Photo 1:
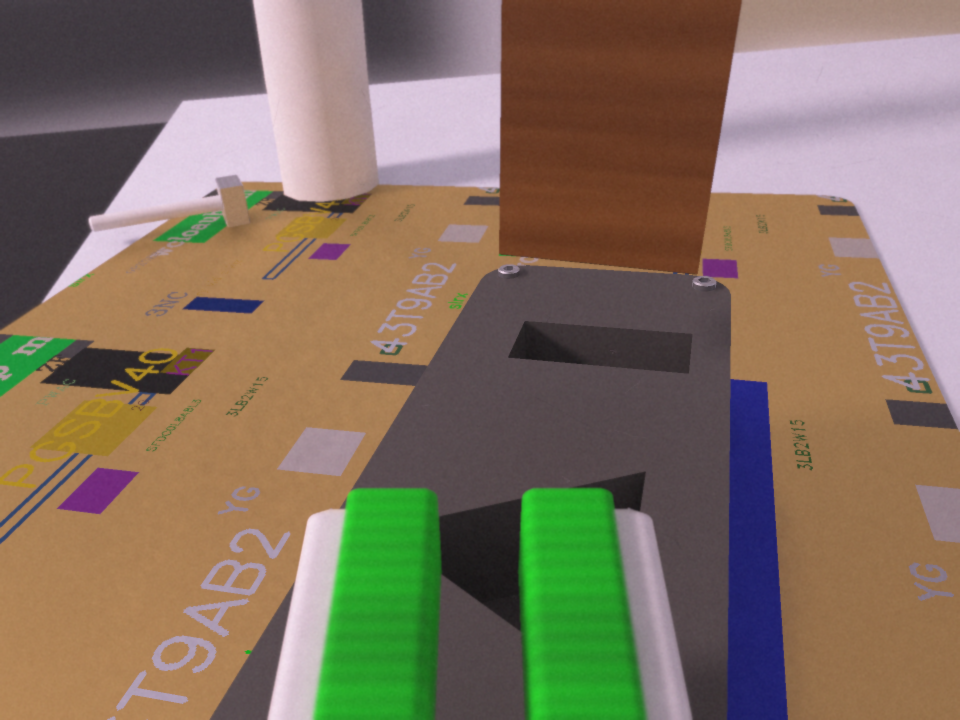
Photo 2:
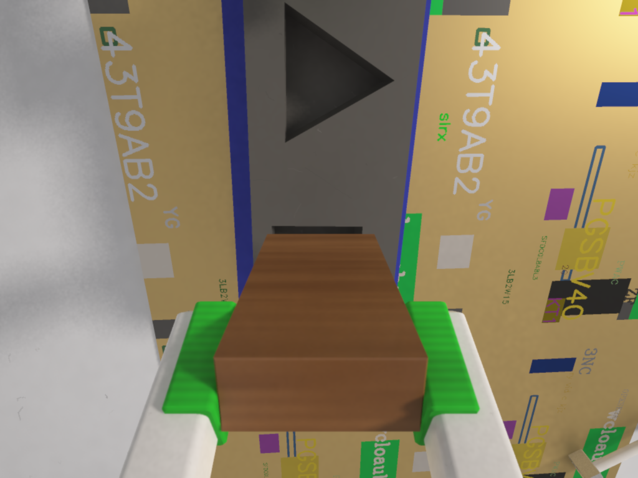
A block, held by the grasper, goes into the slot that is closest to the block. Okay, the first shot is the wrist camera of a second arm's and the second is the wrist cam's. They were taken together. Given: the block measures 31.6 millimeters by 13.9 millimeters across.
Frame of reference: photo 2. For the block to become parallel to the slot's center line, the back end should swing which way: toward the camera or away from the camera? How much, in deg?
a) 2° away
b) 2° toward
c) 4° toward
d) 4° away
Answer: d

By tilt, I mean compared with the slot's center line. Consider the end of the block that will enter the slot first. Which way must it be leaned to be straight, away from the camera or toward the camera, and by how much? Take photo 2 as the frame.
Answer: Toward the camera, 4°

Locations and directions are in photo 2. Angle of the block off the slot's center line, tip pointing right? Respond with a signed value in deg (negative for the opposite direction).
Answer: 3

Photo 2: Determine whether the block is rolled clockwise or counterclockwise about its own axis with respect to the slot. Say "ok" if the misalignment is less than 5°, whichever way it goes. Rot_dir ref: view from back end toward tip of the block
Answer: ok

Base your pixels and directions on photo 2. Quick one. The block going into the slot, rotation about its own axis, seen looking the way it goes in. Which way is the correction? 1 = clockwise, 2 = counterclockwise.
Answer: 1

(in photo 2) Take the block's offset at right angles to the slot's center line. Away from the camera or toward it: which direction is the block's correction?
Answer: Away from the camera.

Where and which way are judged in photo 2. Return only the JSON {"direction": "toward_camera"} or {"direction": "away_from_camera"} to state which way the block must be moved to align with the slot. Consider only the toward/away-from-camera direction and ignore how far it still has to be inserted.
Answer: {"direction": "away_from_camera"}
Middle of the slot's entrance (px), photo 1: (601, 345)
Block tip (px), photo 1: (600, 246)
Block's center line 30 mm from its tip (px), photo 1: (616, 59)
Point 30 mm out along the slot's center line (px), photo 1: (605, 189)
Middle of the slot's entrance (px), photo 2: (317, 245)
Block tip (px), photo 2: (320, 255)
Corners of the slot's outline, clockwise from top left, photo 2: (271, 225), (362, 226), (359, 263), (272, 263)
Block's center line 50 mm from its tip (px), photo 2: (320, 356)
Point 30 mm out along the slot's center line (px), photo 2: (322, 285)
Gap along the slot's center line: 22 mm
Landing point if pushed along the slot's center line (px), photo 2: (316, 230)
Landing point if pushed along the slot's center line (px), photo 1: (598, 361)
